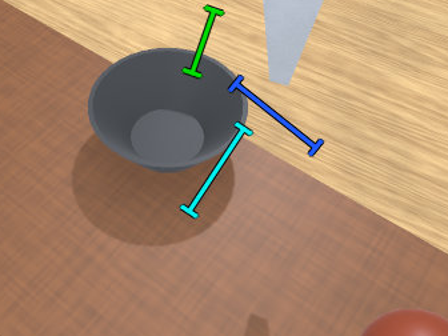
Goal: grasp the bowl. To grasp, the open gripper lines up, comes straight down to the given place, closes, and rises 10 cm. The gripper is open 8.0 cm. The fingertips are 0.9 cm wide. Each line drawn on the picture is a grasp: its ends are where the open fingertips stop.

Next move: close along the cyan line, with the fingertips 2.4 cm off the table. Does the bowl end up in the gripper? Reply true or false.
false
